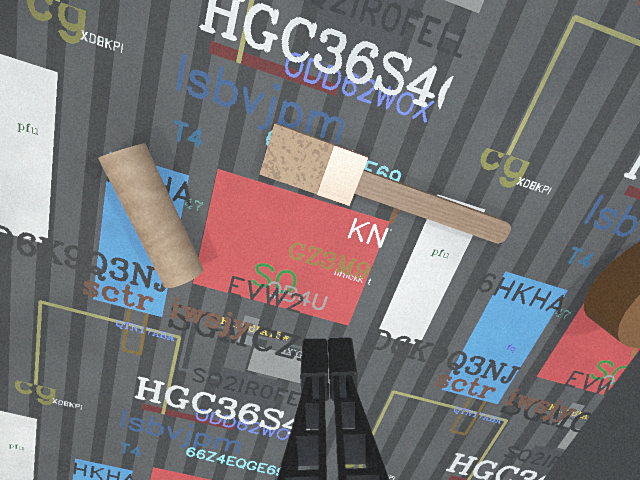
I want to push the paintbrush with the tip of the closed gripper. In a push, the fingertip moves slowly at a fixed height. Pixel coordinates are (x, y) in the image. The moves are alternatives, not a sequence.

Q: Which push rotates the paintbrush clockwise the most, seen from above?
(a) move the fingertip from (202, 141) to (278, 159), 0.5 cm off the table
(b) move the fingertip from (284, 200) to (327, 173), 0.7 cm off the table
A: (b)

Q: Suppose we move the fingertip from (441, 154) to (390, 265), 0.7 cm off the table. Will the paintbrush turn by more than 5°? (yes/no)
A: yes

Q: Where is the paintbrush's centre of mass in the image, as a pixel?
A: (370, 185)

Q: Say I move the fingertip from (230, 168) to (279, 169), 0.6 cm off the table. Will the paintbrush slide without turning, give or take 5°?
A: Yes.

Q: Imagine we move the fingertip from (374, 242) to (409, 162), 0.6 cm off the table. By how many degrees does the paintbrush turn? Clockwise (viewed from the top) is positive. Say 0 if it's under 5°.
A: -26

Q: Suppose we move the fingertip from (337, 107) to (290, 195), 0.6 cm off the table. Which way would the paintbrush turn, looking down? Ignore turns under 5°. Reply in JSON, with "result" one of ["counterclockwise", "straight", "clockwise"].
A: {"result": "counterclockwise"}

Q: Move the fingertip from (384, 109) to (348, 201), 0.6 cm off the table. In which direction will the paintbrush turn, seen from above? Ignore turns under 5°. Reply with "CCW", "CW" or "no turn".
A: CCW

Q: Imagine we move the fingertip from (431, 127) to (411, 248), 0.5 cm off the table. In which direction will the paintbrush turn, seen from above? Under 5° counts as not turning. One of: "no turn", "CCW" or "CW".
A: CW

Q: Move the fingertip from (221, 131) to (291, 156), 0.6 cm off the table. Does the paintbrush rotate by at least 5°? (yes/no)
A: no

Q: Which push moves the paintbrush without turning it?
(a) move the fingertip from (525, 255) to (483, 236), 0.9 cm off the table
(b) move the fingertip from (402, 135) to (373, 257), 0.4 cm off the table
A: (a)
